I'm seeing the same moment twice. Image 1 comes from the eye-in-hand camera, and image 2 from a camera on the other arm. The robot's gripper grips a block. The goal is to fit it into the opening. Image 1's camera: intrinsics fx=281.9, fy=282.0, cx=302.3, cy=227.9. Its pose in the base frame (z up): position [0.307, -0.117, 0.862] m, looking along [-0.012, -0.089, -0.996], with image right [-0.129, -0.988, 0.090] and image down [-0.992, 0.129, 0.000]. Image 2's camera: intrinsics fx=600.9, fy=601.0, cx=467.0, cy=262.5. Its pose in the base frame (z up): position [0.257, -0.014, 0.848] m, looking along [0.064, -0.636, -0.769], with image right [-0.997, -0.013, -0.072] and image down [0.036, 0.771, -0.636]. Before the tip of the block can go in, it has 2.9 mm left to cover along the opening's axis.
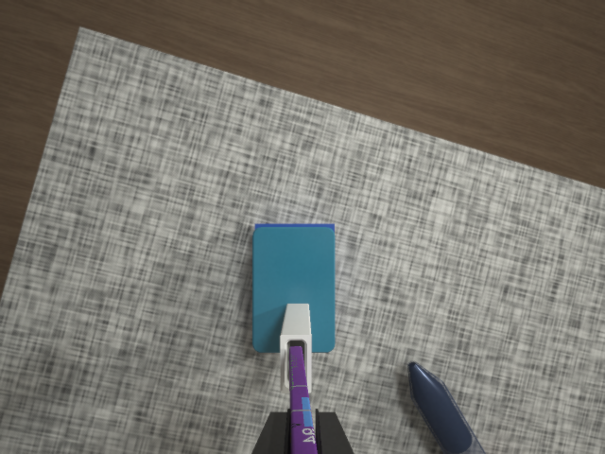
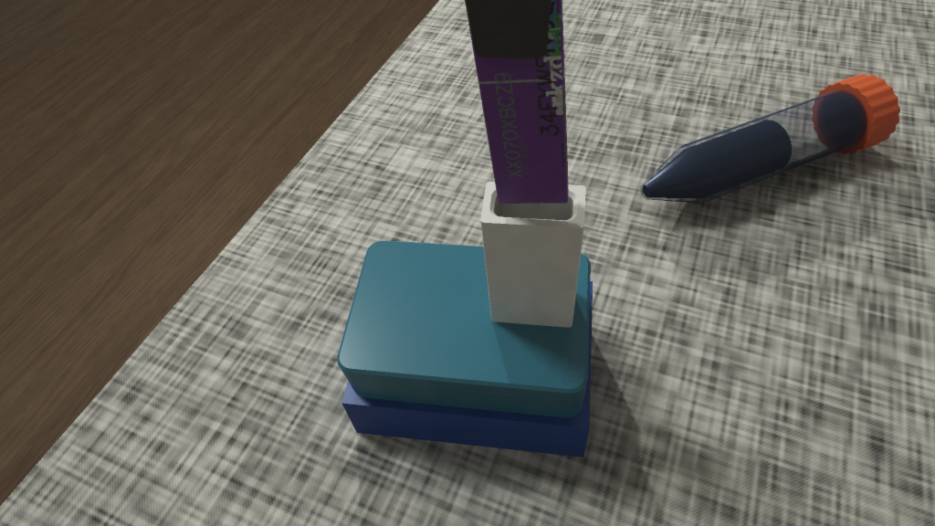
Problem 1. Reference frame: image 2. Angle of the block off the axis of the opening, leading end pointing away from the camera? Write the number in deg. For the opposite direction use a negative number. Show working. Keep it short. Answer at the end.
If it were straight, the block would be seen about 41° from end-on
It's seen about 44° from end-on
Its tail end leans 44 - 41 = 3° away from the camera, so its leading end points toward the camera
Final answer: -3
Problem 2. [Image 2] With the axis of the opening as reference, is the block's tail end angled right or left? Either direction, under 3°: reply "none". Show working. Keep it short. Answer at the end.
Leading end at (533, 195)
30 mm back along its center line: (522, 90)
If it were straight, that would be at (534, 95)
The difference has a component of 11.3 px left
At about 5.09 px/mm, that's 11.3 / 5.09 = 2.2 mm
Its tail end leans asin(2.2 / 30) = 4° that way, so its leading end points right
Final answer: Left
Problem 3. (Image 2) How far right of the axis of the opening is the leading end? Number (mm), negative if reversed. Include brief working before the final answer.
Leading end at (533, 195), opening at (533, 203)
Gap along the axis ≈ 2.9 mm
Pushed straight in, it lands at (533, 203)
Its miss has a component of 0.5 px left
Scale that way ≈ 4.17 px/mm
Offset = 0.5 / 4.17 = 0.1 mm
Final answer: -0.1
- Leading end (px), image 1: (295, 367)
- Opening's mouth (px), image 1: (295, 363)
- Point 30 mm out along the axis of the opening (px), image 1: (293, 410)
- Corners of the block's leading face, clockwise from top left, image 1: (289, 346), (301, 346), (301, 387), (289, 388)
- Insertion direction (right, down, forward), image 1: [0.00, 0.00, 1.00]
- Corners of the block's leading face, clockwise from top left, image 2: (500, 188), (568, 187), (567, 203), (497, 203)
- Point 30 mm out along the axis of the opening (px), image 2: (534, 107)
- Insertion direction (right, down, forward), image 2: [0.08, 0.56, 0.82]
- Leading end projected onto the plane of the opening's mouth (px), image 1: (295, 363)
